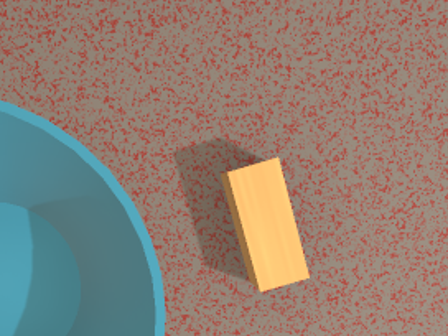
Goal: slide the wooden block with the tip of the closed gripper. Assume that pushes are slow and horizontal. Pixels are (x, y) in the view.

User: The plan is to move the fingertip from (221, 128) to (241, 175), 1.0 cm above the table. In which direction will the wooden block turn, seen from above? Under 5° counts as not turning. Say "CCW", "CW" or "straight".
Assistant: straight
